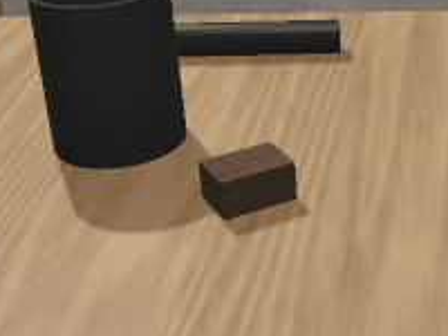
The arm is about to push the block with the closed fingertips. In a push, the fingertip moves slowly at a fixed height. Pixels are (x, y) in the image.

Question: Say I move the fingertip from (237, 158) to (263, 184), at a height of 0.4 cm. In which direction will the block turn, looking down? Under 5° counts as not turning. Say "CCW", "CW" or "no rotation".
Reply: CW
